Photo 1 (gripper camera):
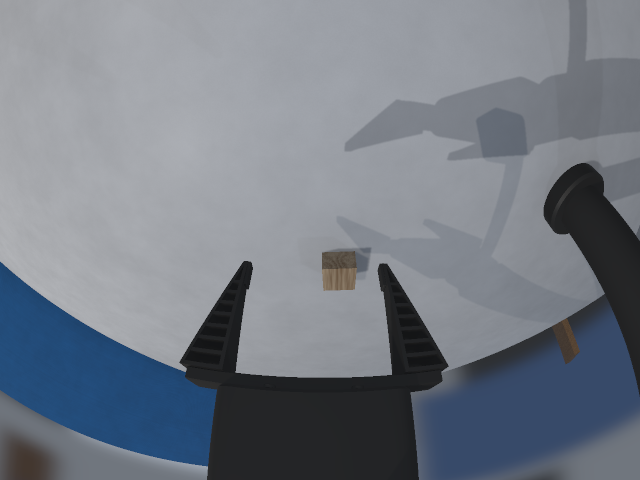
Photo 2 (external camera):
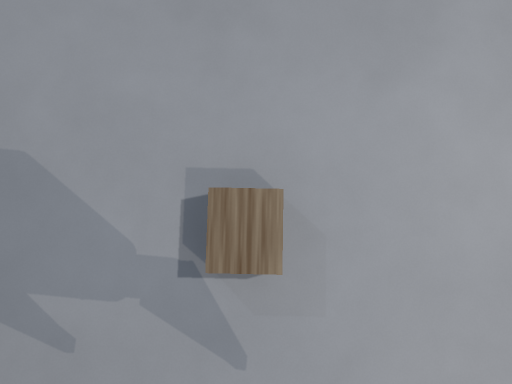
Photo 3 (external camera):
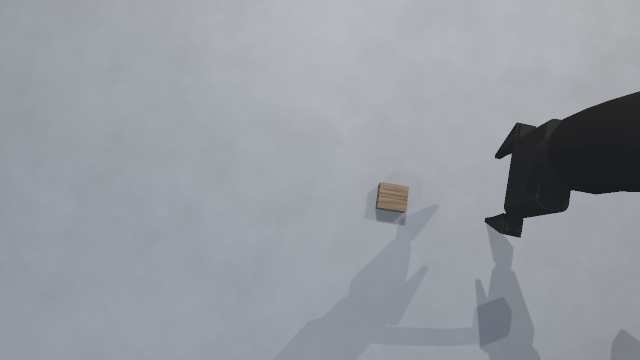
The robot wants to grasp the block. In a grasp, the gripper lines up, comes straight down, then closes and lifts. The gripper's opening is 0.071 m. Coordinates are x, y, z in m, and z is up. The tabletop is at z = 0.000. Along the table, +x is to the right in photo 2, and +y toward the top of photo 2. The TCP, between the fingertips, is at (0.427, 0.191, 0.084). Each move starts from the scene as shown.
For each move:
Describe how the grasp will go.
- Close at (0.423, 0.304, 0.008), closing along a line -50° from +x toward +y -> It slips out as the fingers close.
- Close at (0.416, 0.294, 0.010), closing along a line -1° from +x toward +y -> It's held firmly, and lifts cleanly.
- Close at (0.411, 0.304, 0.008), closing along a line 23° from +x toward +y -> It's held firmly, and lifts cleanly.
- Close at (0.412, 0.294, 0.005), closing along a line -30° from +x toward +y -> It's held firmly, and lifts cleanly.
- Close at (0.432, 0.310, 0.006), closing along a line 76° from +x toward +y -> A finger hits the block on the way in.
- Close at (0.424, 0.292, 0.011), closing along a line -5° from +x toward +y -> It's held firmly, and lifts cleanly.
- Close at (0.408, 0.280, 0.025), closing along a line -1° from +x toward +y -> The fingers miss it, and close on air.
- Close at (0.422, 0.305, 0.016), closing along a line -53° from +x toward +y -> It slips out as the fingers close.
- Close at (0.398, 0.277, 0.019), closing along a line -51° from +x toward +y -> It slips out as the fingers close.
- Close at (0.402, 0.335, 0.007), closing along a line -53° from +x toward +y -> A finger hits the block on the way in.
